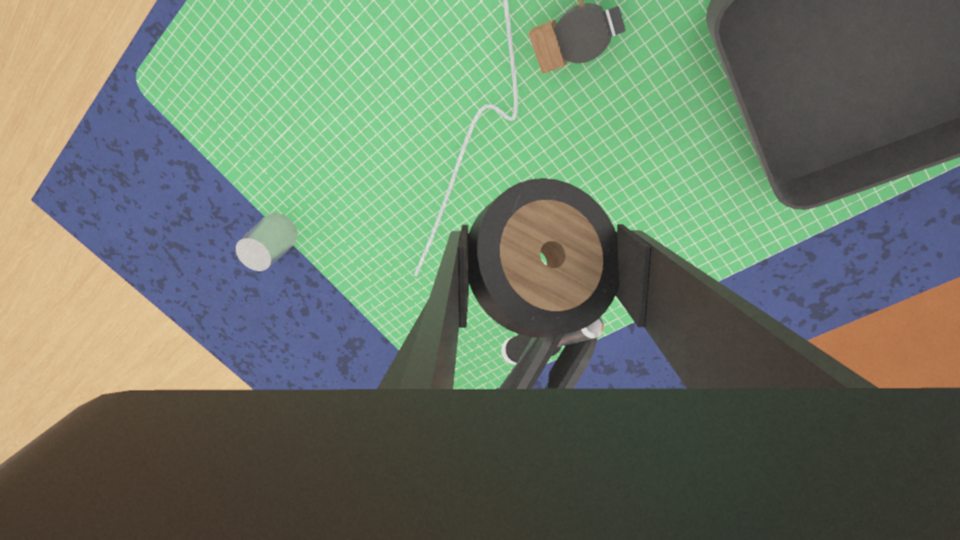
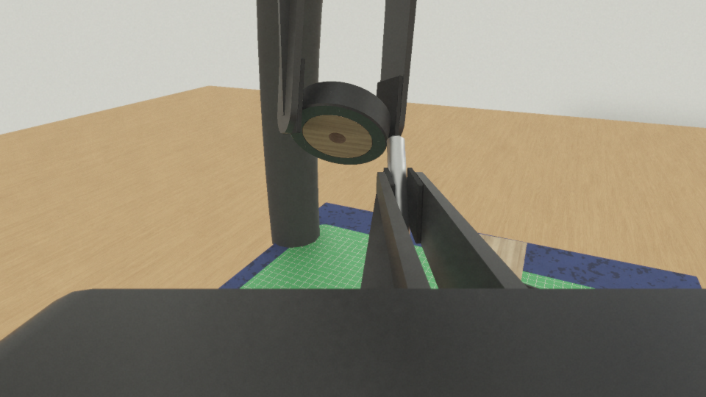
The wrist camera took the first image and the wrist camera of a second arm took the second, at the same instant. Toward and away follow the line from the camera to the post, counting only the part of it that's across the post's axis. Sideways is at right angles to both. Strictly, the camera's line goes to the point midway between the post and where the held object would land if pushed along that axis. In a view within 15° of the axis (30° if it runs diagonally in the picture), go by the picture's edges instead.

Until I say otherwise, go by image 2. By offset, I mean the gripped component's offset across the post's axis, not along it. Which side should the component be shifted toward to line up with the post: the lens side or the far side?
the lens side
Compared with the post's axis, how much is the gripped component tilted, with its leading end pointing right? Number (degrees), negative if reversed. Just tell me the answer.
-10
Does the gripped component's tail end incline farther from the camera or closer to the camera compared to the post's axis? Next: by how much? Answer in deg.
Farther, 4°
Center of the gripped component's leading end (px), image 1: (534, 262)
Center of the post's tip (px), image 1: (593, 325)
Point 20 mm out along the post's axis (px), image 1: (615, 318)
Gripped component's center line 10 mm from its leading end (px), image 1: (547, 256)
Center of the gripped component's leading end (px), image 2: (337, 138)
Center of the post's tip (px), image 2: (395, 138)
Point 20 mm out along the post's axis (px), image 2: (393, 102)
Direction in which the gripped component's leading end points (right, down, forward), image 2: [-0.18, 0.87, -0.45]
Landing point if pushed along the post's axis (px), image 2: (337, 148)
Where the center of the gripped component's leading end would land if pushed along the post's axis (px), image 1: (530, 266)
